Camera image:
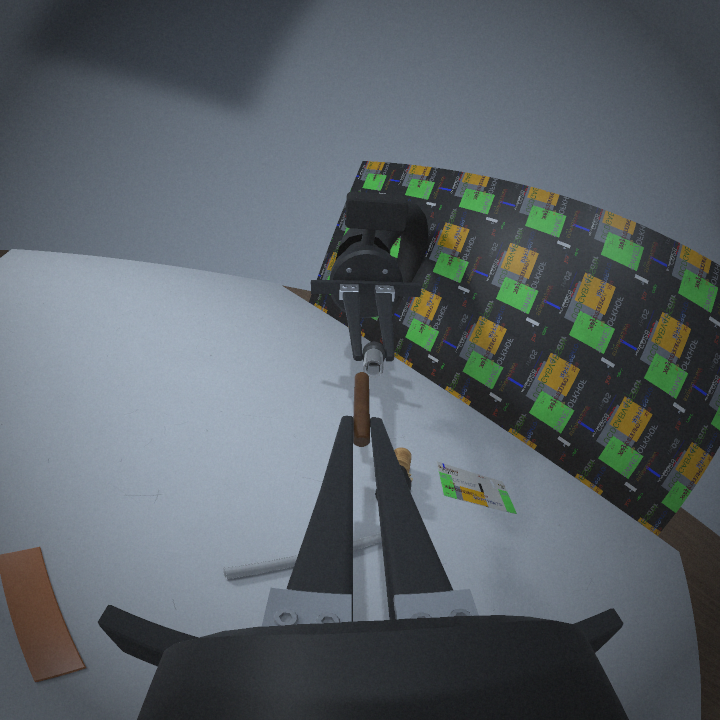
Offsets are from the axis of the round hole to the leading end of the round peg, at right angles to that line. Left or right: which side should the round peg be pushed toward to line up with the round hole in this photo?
right
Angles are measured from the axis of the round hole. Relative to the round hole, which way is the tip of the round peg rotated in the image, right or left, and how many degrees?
Left, 3 degrees
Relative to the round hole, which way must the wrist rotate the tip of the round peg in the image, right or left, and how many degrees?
Right, 3 degrees
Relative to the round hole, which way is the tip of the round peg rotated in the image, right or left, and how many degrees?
Left, 3 degrees
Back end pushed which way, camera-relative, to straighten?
Toward the camera.
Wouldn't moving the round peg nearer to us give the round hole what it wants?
Yes
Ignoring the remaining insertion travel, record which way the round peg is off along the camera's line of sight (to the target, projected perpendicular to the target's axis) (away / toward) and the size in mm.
Away, 1 mm
